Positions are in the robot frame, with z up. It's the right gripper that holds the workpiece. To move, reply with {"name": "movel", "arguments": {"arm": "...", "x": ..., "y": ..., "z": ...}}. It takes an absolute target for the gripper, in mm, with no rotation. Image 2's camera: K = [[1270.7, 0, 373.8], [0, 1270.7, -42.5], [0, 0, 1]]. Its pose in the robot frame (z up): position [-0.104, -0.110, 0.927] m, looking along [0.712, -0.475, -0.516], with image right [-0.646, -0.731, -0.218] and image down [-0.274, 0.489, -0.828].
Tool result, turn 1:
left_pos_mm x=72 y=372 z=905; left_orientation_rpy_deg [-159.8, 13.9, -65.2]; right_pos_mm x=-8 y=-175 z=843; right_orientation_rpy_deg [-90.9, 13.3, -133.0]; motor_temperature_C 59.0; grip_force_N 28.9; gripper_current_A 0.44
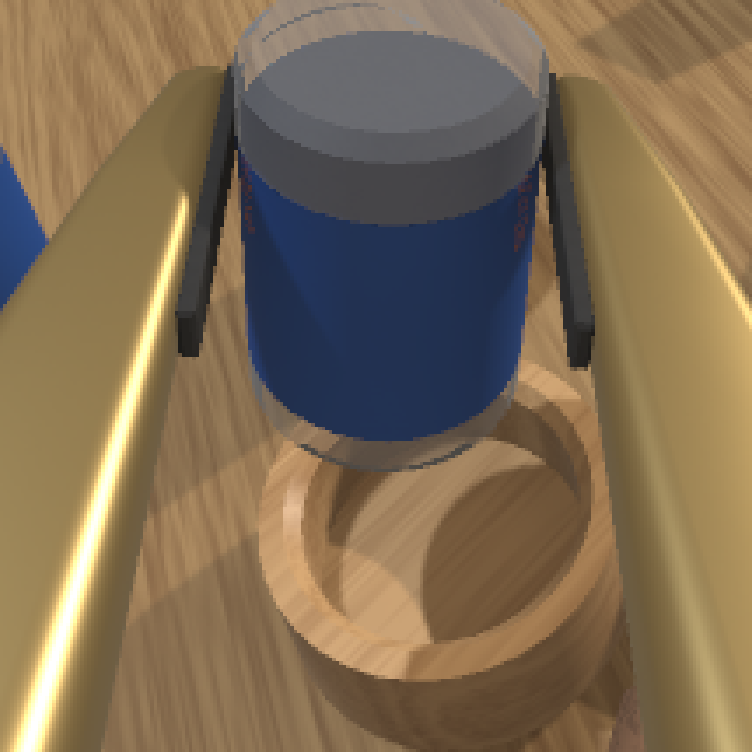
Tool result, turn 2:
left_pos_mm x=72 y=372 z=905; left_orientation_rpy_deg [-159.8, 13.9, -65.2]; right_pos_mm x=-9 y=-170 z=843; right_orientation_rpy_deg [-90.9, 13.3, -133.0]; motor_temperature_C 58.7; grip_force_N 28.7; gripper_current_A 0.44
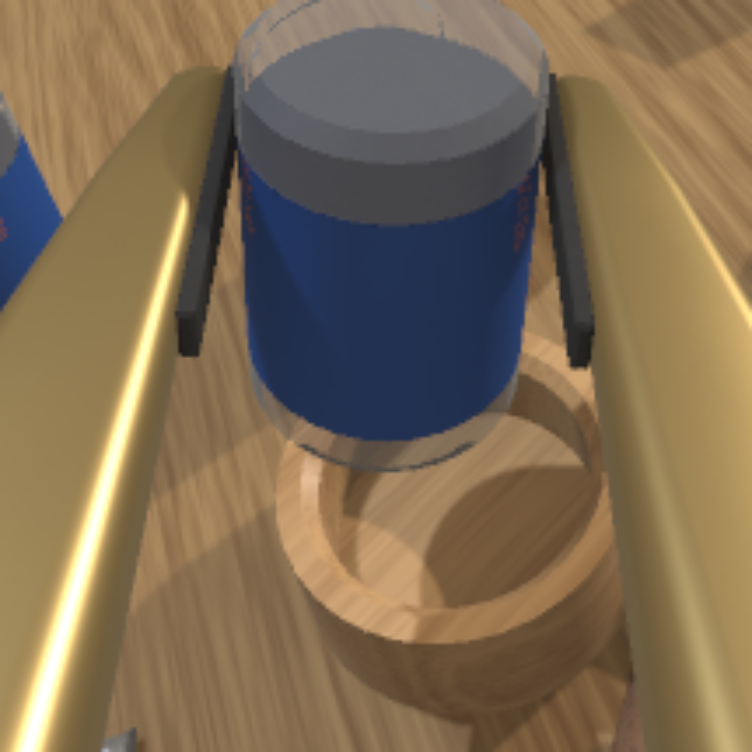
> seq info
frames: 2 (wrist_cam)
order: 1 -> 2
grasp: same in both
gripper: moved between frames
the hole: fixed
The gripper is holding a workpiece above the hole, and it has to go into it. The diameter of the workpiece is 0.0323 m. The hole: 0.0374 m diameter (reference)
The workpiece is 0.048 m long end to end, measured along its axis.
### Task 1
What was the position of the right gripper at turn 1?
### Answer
x=-8 y=-175 z=843
